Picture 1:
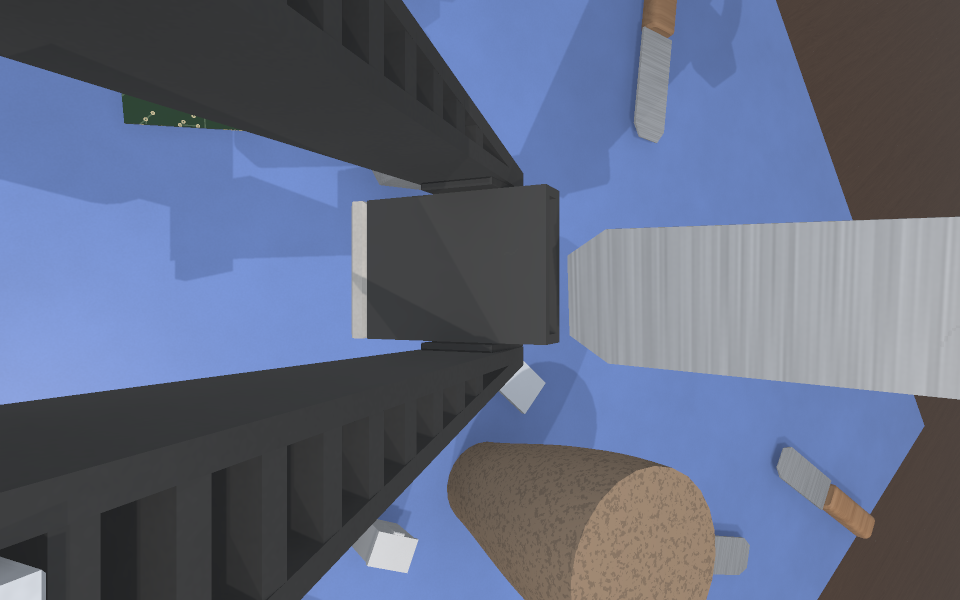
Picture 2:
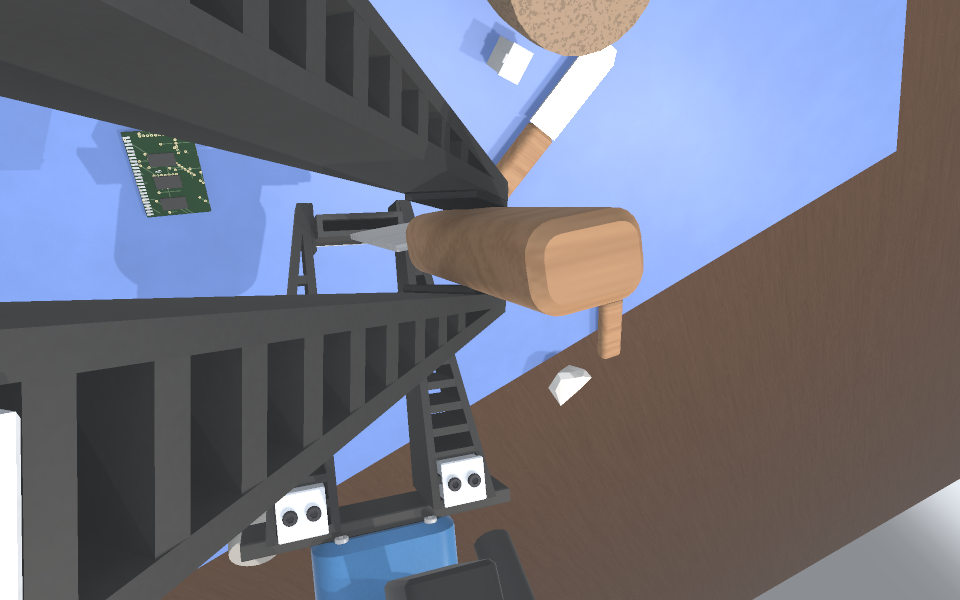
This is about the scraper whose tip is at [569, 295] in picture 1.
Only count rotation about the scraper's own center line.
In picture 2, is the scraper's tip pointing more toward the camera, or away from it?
Away

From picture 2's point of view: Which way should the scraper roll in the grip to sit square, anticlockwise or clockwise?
Clockwise

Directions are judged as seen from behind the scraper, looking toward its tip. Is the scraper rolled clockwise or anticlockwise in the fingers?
Anticlockwise

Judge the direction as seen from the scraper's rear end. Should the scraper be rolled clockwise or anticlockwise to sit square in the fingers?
Clockwise

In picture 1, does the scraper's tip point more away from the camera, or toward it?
Away
